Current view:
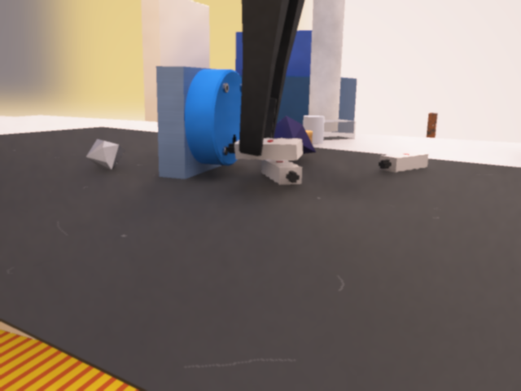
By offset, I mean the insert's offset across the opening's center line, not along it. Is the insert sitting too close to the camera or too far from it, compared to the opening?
Too close
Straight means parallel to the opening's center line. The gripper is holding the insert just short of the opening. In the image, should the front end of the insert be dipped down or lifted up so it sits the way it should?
up
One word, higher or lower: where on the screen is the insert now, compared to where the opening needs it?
lower
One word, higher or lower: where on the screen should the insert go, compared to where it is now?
higher
